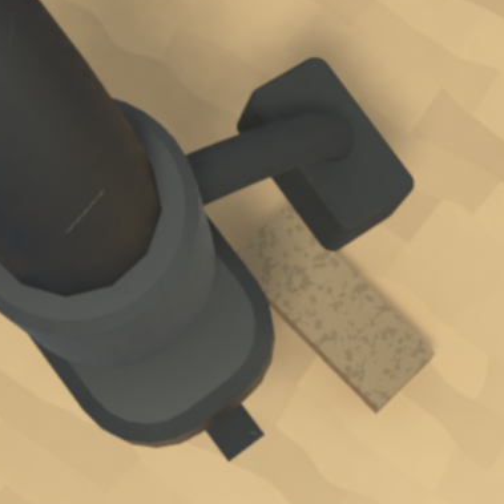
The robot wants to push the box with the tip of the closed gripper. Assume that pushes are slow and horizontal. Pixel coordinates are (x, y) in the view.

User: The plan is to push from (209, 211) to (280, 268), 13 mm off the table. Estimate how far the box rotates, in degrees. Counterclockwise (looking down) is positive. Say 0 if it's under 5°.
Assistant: 0

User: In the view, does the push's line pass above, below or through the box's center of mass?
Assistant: Through it

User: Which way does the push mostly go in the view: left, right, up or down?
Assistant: right
